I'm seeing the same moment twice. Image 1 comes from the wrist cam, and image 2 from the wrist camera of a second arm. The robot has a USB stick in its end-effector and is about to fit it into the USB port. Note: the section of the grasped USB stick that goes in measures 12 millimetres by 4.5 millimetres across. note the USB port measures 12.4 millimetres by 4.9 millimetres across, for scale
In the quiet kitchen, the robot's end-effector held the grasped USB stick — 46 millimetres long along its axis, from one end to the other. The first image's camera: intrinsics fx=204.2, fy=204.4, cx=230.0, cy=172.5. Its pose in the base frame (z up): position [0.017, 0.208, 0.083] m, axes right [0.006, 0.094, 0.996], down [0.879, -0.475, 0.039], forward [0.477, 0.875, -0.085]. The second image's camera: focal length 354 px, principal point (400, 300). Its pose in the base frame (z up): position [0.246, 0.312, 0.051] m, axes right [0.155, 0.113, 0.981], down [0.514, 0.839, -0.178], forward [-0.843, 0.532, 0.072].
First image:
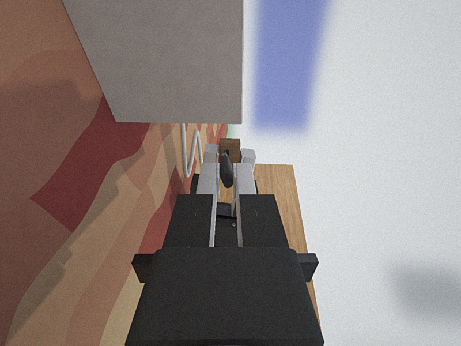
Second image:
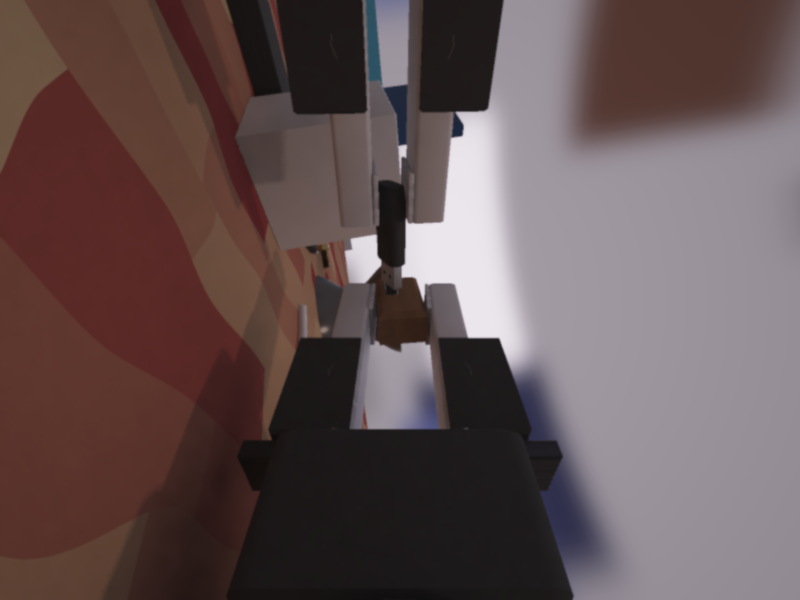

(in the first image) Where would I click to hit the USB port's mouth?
(226, 155)

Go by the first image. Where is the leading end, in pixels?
(226, 157)

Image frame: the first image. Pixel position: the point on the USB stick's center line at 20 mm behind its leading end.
(226, 166)

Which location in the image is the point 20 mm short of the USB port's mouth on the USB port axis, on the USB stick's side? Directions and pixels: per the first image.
(226, 164)

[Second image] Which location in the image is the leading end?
(391, 283)

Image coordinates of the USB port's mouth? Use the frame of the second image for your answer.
(391, 287)

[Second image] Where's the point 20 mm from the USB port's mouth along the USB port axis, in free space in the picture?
(390, 248)

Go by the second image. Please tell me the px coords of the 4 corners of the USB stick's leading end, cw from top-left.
(381, 279), (389, 277), (402, 288), (393, 290)

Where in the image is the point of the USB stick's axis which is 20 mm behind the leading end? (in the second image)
(390, 243)

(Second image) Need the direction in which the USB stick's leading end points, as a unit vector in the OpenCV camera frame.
[0.00, 0.86, 0.51]

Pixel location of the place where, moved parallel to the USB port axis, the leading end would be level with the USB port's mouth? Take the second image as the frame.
(391, 289)

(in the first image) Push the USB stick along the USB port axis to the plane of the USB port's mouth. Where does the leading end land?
(226, 156)

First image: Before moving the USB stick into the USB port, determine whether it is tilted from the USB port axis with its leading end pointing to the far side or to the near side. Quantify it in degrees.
1° to the far side

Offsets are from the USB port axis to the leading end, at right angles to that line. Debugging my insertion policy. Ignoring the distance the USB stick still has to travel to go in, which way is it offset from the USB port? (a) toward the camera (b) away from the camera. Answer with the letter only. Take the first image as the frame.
b

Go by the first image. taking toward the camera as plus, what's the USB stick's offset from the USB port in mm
-1.5 mm

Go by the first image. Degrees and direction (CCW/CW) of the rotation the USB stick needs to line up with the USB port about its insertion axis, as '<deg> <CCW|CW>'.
24 CW

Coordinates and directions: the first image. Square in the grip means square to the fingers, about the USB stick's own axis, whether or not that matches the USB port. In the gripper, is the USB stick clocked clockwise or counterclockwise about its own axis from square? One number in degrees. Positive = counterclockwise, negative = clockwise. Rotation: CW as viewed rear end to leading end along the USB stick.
22
